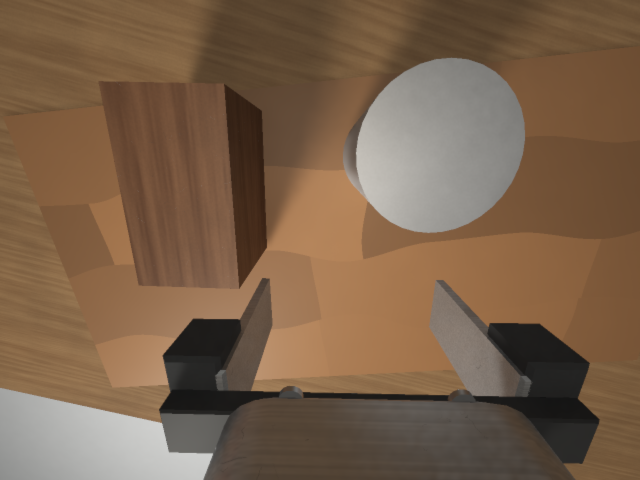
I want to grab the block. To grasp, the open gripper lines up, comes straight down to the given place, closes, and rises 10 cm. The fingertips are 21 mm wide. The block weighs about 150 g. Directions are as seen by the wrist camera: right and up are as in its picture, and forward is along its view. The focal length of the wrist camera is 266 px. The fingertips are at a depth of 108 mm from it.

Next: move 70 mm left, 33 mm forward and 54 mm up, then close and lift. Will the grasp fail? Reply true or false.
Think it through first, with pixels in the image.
Open fingertips: (151, 185) and (272, 185)
Their height above the table: 31 mm
Way in: clear.
The fingers overlap it by 30 mm from their tips.
Width at the pads: 47 mm
Once gripped, the pads press on it head-on.
Weight: about 150 g
Center of mass: (207, 188), 2 mm horizontally from the middle of where it's gripped
The pads can hold that.
Answer: false

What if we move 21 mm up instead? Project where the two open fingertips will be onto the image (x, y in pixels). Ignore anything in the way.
(271, 250) and (431, 251)

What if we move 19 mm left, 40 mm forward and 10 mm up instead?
(250, 266) and (367, 267)
